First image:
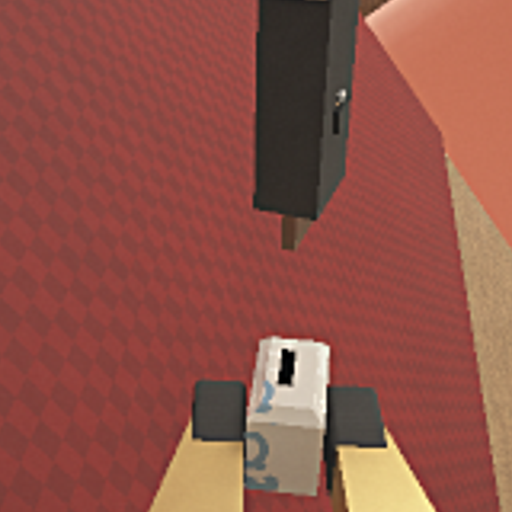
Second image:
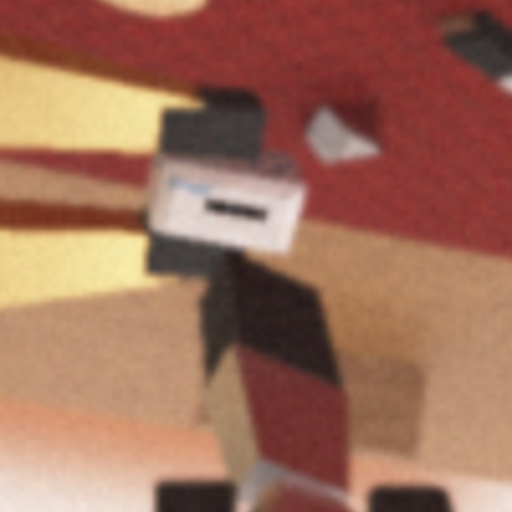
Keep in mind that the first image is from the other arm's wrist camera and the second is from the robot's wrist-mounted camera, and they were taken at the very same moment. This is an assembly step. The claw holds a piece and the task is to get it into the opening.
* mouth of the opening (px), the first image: (287, 367)
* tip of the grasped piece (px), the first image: (298, 234)
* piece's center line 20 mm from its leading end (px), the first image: (305, 107)
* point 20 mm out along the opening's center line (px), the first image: (296, 259)
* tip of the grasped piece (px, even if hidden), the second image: (254, 275)
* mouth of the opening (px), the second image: (236, 210)
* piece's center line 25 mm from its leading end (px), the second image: (267, 350)
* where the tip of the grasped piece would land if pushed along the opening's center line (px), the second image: (236, 209)
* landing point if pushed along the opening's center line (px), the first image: (286, 367)

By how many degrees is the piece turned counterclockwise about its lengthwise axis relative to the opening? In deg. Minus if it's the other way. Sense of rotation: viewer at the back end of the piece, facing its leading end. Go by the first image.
-13.7

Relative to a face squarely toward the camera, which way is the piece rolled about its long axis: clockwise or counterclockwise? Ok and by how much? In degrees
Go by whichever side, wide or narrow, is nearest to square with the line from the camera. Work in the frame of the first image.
clockwise, 15.8 degrees

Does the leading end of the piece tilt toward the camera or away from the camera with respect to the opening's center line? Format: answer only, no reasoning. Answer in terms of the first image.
away
